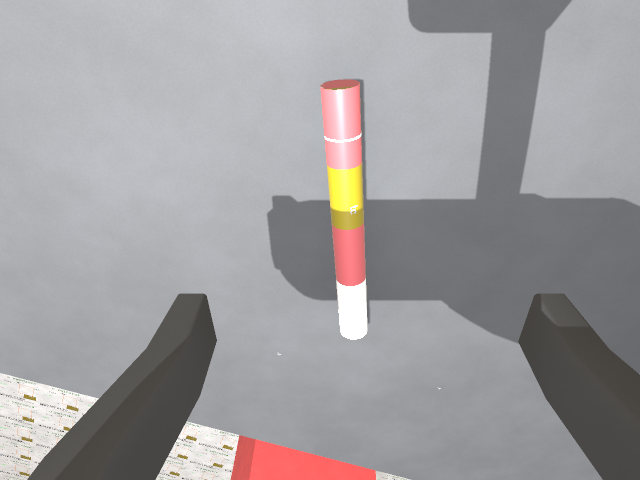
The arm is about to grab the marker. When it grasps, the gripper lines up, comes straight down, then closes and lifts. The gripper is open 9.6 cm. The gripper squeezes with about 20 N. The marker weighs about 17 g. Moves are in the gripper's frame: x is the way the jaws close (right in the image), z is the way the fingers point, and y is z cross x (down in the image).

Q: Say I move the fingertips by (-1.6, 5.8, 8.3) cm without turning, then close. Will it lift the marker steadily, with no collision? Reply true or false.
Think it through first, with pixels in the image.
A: Open fingertips: (235, 287) and (410, 287)
Their height above the table: 0.8 cm
Way in: clear.
The fingers overlap it by 0.8 cm from their tips.
Width at the pads: 1.7 cm
Once gripped, the pads press on it head-on.
Weight: about 17 g
Center of mass: (348, 230), 3.5 cm horizontally from the middle of where it's gripped
The pads can hold that.
Answer: true

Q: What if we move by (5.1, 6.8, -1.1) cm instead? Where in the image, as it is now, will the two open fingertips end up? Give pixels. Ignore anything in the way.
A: (370, 471) and (633, 475)
